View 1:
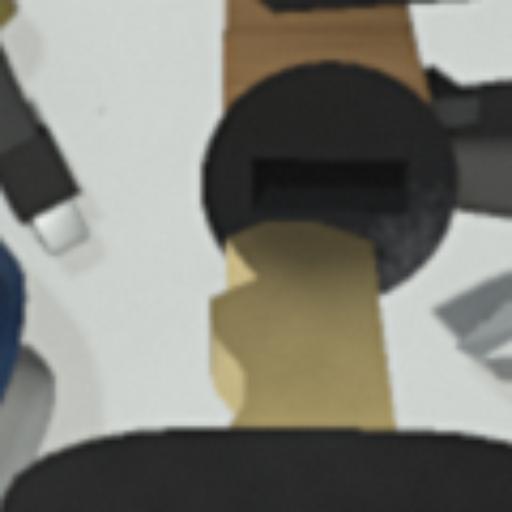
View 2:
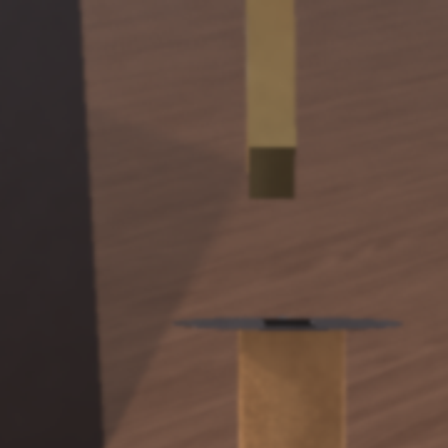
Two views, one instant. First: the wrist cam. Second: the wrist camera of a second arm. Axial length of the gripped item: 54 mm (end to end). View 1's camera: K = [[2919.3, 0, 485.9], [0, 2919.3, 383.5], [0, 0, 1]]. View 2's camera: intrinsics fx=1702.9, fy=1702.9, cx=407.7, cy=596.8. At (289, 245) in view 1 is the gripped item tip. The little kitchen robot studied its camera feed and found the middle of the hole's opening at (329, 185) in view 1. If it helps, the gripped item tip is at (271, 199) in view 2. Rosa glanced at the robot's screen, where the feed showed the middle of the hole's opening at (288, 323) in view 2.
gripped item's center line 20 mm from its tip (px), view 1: (297, 390)
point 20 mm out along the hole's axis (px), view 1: (342, 313)
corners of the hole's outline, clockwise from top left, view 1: (251, 157), (408, 160), (406, 212), (250, 210)
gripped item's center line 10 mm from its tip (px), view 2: (269, 32)
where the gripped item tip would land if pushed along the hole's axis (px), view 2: (272, 321)
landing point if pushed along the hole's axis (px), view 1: (287, 200)
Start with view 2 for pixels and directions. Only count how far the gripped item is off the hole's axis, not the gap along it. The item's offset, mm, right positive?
-1.0 mm
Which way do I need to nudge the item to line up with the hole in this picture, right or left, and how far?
Right, 1.0 mm
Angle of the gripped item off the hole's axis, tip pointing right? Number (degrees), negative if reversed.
0
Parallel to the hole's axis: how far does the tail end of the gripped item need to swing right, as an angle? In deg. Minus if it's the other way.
0
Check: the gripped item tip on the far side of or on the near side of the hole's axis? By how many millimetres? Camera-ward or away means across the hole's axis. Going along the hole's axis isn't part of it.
far side, 2.3 mm
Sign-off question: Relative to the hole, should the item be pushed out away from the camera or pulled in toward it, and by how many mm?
In toward the camera, 2.3 mm
